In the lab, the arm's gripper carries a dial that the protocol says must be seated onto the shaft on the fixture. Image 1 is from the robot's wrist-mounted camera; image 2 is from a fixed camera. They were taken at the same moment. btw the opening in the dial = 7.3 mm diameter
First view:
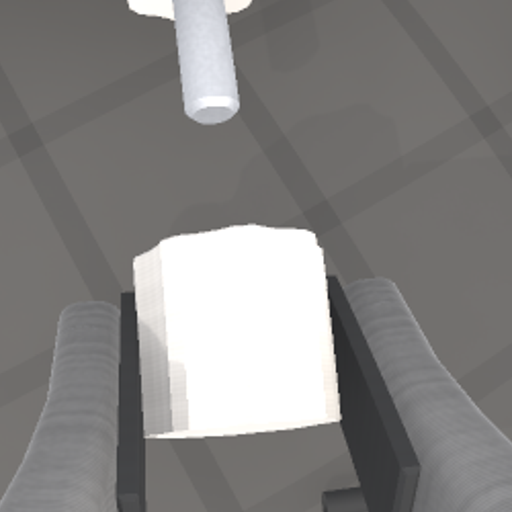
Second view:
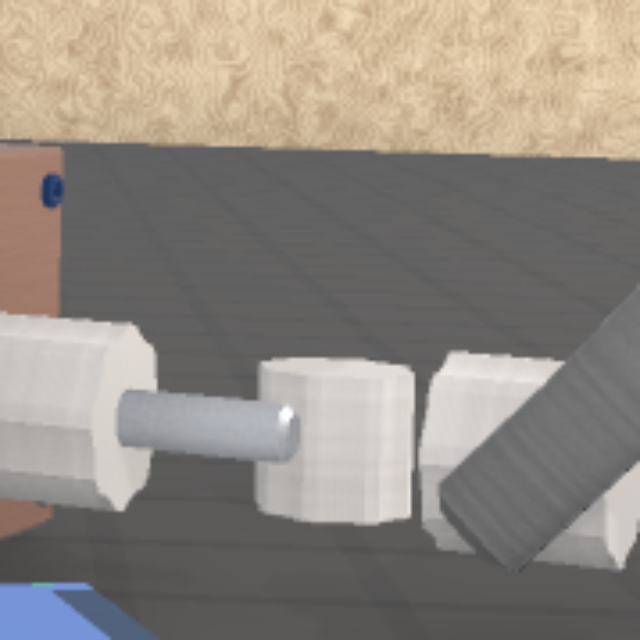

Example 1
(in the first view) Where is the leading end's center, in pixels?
(228, 254)
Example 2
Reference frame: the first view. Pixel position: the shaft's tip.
(213, 115)
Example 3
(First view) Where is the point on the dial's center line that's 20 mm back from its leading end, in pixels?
(243, 424)
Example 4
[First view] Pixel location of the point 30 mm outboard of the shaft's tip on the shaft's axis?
(237, 353)
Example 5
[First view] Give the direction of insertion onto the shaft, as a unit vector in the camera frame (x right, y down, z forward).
[-0.04, -0.94, 0.34]
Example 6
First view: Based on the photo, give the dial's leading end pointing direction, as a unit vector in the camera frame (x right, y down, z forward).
[-0.04, -0.94, 0.34]
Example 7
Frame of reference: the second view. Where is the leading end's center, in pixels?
(444, 449)
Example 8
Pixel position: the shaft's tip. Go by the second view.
(293, 434)
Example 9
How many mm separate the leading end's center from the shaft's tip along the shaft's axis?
18 mm
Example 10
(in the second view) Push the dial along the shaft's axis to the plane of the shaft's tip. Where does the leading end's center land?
(293, 434)
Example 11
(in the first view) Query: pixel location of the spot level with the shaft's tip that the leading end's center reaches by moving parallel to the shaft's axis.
(213, 115)
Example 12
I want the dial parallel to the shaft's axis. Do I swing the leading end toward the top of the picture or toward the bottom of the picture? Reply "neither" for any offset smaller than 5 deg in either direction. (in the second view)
neither
